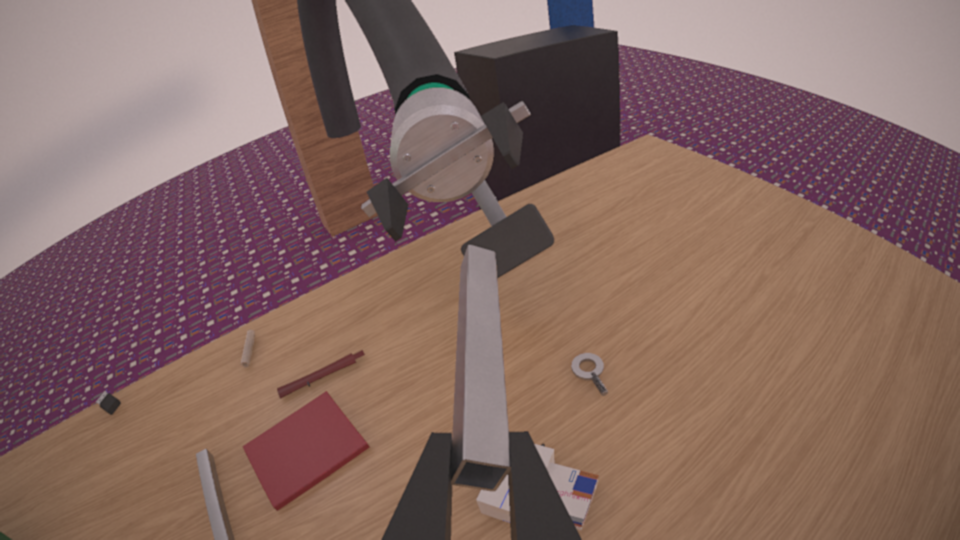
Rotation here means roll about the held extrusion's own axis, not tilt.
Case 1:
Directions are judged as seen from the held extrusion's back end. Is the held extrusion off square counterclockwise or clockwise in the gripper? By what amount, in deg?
clockwise, 19°
